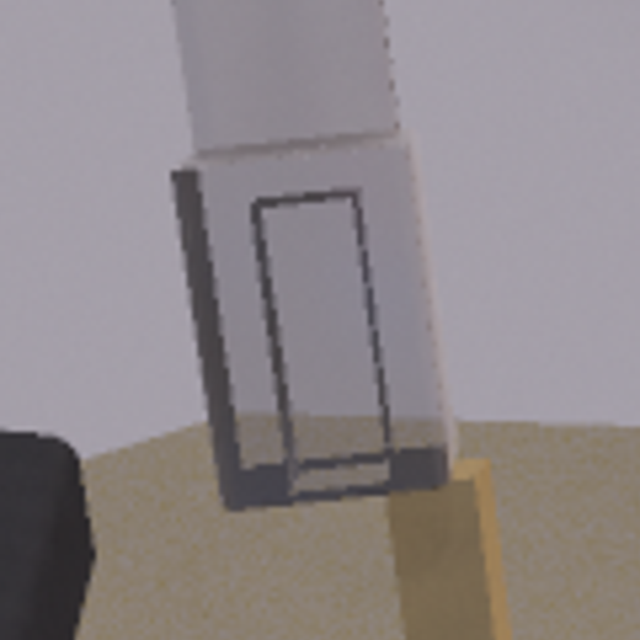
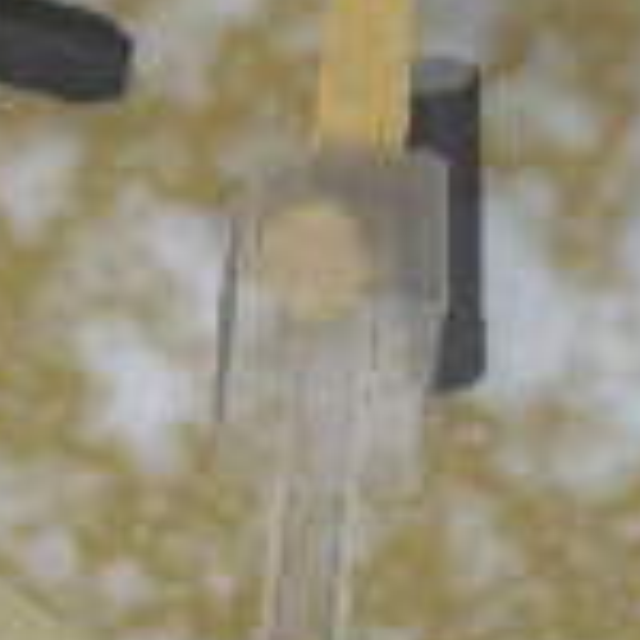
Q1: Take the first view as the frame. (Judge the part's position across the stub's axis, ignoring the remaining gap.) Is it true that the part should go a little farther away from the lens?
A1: No
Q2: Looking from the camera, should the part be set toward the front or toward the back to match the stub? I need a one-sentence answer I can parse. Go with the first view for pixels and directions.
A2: It should be set toward the front.
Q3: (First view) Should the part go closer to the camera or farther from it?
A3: Closer
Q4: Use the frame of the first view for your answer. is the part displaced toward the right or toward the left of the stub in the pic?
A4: toward the left
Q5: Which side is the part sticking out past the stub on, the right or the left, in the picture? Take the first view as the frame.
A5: left
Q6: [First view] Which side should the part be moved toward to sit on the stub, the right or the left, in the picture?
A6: right
